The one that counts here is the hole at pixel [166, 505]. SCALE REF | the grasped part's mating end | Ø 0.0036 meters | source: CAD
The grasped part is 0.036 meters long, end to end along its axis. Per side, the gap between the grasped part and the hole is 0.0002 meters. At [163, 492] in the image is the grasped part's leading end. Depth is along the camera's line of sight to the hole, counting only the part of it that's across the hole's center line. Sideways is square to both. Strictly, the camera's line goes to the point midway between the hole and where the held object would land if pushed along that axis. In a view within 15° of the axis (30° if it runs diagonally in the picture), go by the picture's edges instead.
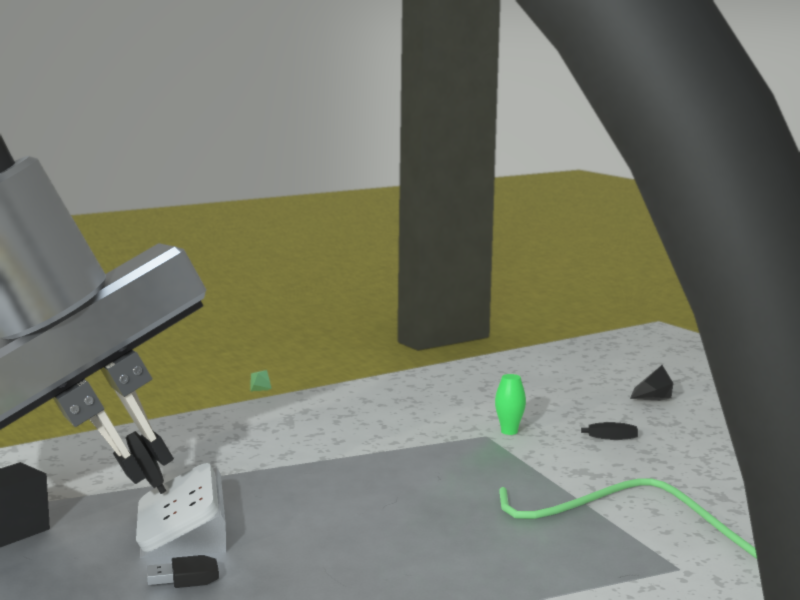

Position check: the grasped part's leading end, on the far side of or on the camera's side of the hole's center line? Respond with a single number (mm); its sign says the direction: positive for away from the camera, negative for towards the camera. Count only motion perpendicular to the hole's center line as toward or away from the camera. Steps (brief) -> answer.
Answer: Tip at [163, 492], hole at [166, 505]
Gap along the axis ≈ 2.5 mm
Pushed straight in, it lands at [165, 496]
Its miss has a component of 8.6 px away from the camera
Scale that way ≈ 0.65 px/mm
Offset = 8.6 / 0.65 = 13.2 mm
Answer: 13.2
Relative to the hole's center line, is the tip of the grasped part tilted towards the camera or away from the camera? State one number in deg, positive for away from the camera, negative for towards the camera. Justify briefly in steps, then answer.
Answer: Tip at [163, 492]
30 mm back along its center line: [135, 443]
If it were straight, that would be at [135, 446]
The difference has a component of 3.3 px away from the camera
At about 0.56 px/mm, that's 3.3 / 0.56 = 5.9 mm
Its rear end leans asin(5.9 / 30) = 11° that way, so its tip points towards the camera
Answer: -11
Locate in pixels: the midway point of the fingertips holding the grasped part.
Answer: [150, 467]
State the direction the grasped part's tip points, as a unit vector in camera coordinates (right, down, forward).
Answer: [0.47, 0.88, 0.10]
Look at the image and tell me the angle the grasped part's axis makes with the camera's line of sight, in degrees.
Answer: 82
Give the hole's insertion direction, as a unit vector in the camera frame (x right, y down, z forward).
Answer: [0.43, 0.85, 0.29]
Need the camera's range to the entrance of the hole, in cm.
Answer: 65.0 cm
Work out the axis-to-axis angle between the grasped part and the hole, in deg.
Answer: 11
